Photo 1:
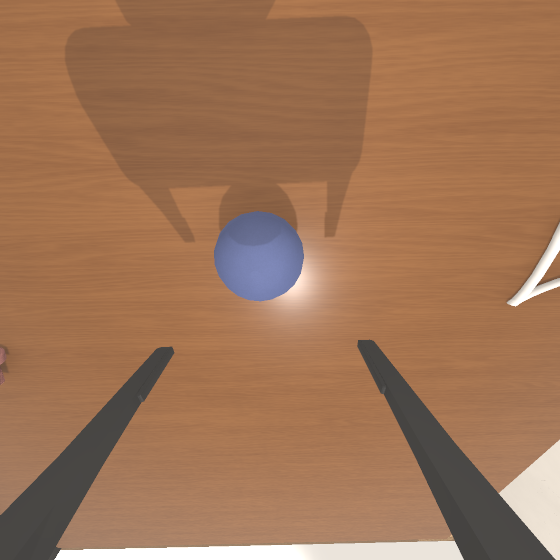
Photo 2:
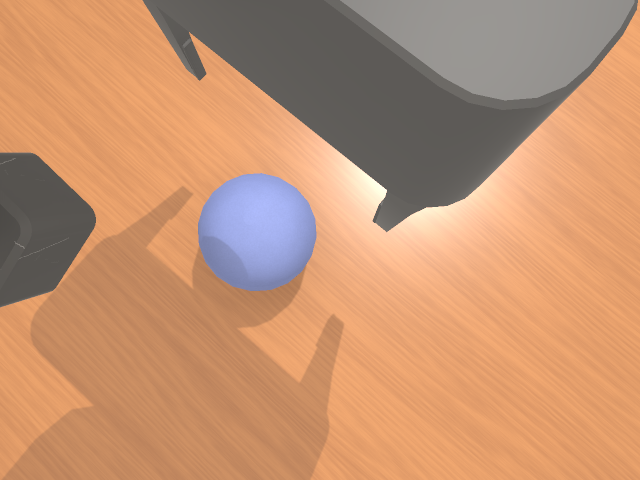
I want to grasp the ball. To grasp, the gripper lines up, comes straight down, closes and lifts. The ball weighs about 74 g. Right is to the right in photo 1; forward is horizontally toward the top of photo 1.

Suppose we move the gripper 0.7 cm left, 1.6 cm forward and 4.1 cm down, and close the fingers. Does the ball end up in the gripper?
No
